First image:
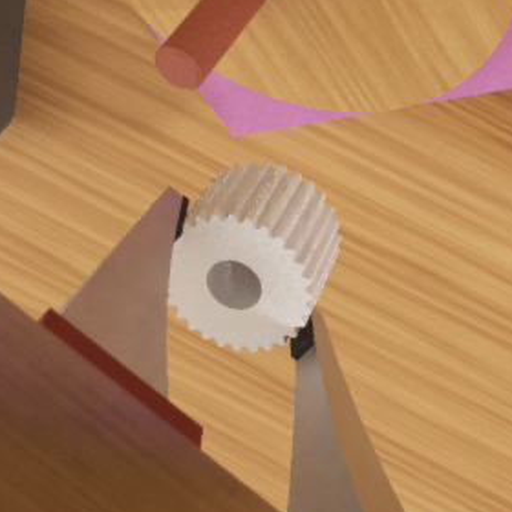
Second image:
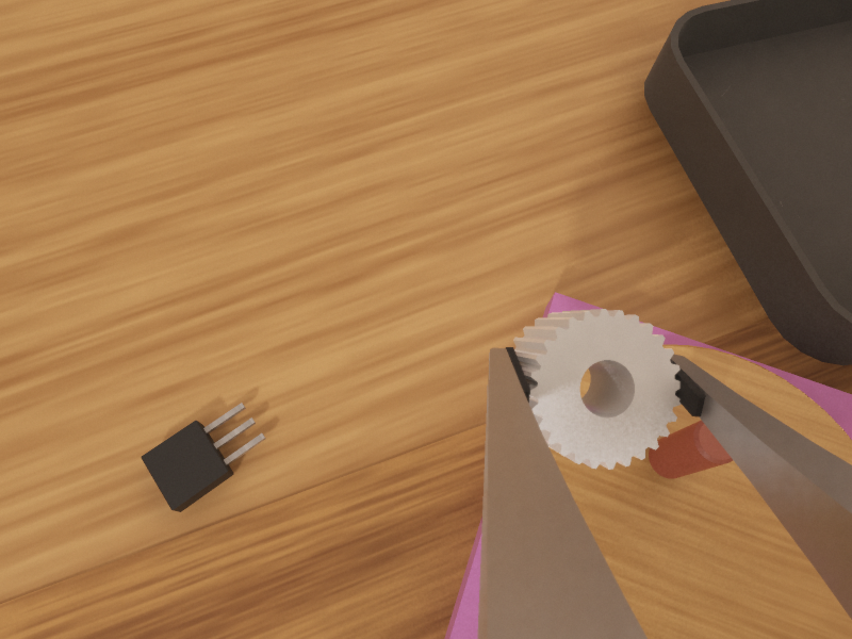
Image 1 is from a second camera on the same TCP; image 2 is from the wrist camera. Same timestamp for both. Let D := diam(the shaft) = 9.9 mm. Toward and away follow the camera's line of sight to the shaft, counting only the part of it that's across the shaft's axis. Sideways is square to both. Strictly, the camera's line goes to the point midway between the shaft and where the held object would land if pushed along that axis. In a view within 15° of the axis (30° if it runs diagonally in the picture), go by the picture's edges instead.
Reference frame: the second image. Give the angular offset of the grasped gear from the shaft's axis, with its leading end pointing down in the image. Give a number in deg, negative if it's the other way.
-21
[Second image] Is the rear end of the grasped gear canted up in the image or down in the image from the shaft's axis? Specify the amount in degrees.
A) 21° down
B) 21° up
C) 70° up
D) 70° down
A
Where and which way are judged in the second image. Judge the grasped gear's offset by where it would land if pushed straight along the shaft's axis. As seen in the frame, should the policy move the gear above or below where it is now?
Below
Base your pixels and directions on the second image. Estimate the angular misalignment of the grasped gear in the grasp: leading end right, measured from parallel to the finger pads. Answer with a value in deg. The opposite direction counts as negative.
-5
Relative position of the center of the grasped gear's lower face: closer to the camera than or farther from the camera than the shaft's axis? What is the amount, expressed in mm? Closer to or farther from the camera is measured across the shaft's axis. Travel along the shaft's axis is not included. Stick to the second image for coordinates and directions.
22.9 mm closer
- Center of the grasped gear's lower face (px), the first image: [269, 226]
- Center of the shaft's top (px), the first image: [176, 71]
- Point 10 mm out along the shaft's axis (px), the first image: [146, 108]
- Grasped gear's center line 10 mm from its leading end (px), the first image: [251, 256]
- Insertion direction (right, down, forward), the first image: [0.39, -0.63, 0.67]
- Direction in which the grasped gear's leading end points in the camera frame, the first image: [0.23, -0.38, 0.90]
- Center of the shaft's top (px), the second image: [718, 439]
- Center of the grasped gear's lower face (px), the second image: [567, 378]
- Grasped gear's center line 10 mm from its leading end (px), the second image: [586, 383]
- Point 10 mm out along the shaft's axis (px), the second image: [744, 430]
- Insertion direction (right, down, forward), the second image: [-0.05, 0.39, 0.92]
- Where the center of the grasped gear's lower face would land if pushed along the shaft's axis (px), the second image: [560, 385]
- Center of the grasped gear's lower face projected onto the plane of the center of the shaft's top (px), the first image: [281, 206]
